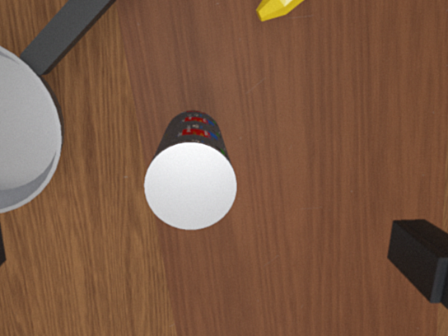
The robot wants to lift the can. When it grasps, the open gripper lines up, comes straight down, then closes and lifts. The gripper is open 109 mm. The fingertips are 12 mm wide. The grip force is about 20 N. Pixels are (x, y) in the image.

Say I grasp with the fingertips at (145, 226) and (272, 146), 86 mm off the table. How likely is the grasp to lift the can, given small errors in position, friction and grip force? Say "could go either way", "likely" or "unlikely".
could go either way
